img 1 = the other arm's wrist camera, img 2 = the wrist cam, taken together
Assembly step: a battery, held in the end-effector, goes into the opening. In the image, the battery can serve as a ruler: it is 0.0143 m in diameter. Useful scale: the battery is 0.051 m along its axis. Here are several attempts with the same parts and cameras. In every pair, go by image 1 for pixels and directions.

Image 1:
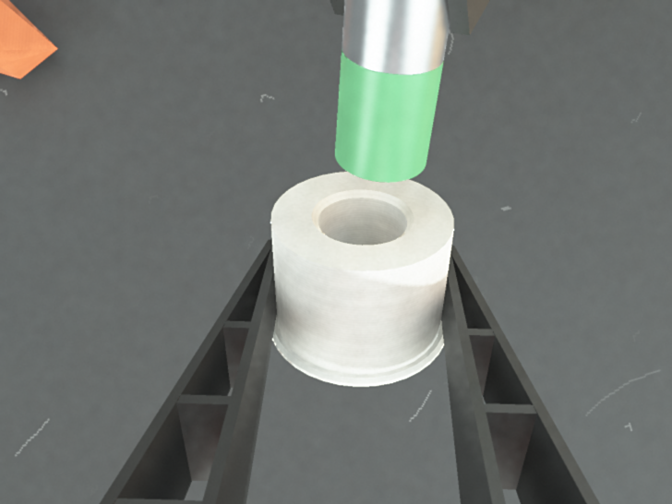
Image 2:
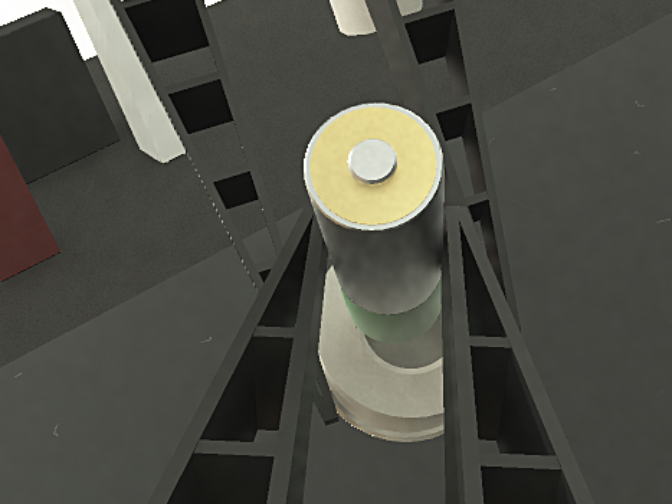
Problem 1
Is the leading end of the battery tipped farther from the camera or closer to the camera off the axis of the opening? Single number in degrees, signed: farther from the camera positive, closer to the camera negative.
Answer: +3.2

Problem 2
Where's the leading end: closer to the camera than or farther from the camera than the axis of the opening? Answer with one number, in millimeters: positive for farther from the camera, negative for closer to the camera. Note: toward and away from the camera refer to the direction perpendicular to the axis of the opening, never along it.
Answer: -2
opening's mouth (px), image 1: (362, 215)
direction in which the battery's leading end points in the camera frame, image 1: [-0.09, 0.75, 0.65]

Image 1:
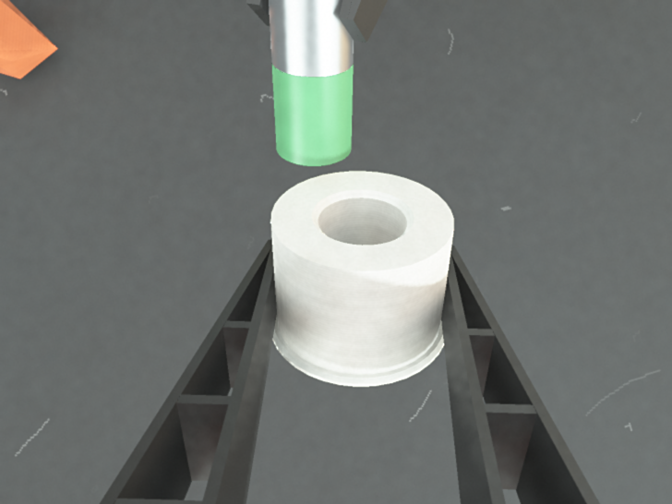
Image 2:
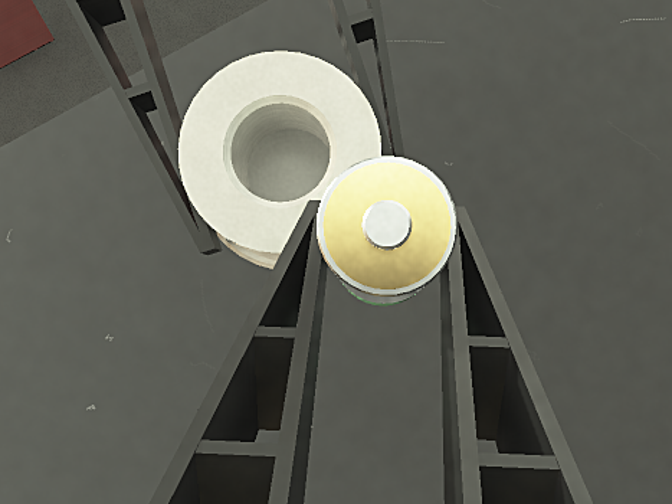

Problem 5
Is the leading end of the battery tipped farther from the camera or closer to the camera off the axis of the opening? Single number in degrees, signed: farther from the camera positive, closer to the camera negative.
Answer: 0.0

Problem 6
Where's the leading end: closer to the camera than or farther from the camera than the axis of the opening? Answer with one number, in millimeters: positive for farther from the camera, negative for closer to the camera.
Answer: +21
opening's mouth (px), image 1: (362, 215)
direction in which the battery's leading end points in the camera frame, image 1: [-0.04, 0.79, 0.61]

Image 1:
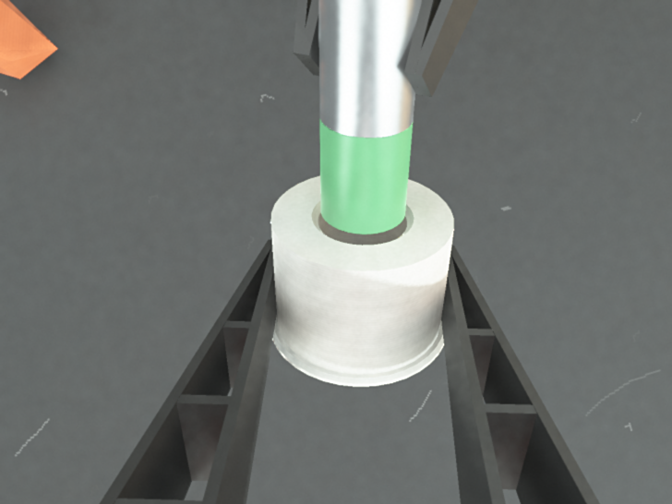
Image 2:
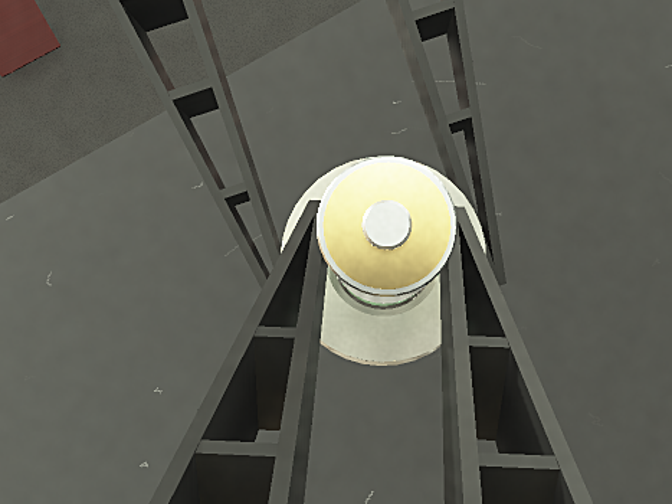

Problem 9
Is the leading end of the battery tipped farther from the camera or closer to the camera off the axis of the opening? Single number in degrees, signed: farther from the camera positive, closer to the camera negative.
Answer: 0.0

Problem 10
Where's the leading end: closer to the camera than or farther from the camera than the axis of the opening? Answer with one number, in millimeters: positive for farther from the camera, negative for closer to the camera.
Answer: 0
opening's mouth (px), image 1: (362, 215)
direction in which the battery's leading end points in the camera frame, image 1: [-0.04, 0.79, 0.61]

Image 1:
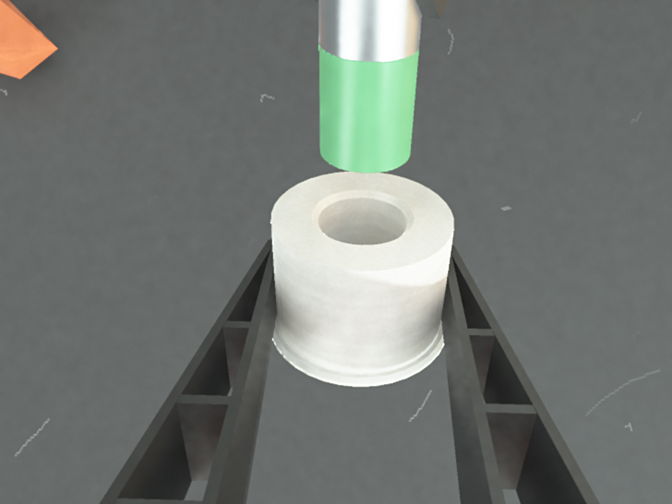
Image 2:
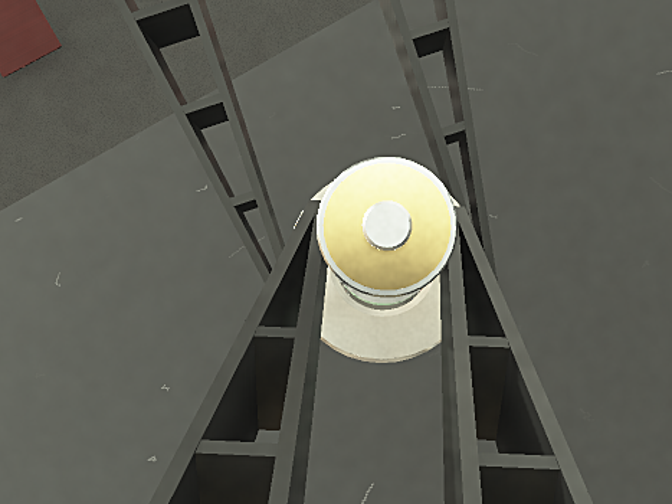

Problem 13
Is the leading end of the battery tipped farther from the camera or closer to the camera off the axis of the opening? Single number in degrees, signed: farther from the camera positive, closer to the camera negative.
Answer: -0.1

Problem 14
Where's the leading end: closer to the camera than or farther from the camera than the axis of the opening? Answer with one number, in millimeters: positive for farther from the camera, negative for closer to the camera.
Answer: 0
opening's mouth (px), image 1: (362, 215)
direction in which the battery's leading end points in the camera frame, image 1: [-0.04, 0.79, 0.61]

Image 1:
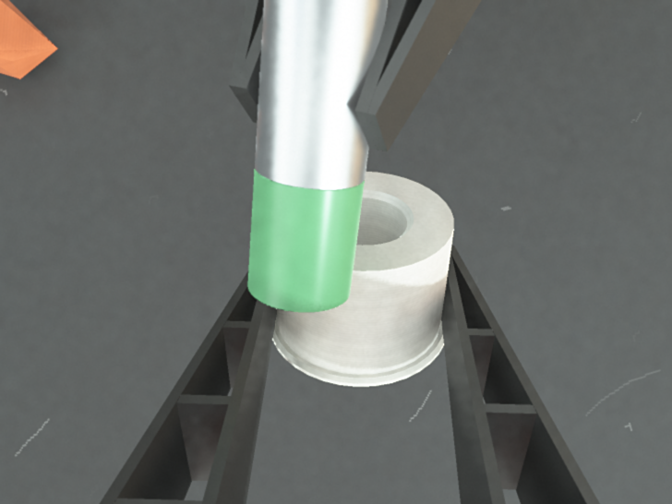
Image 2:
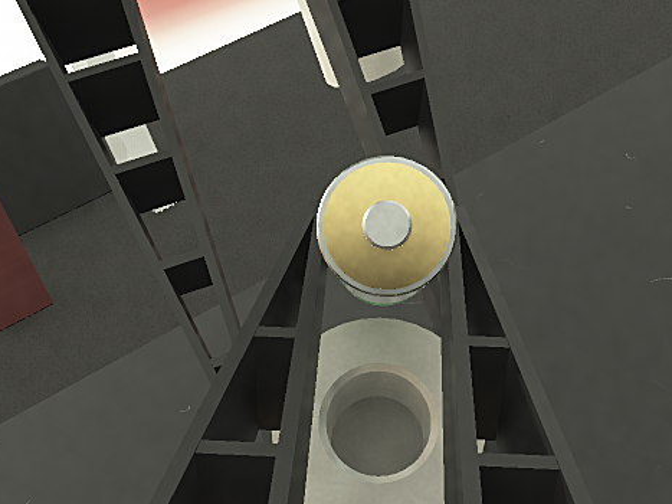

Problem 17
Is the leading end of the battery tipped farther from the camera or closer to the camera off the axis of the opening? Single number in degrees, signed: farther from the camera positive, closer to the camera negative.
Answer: -13.1

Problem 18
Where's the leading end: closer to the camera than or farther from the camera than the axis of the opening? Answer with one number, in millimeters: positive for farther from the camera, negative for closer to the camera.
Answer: -22
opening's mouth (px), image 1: (362, 215)
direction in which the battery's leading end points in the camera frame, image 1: [-0.13, 0.90, 0.41]
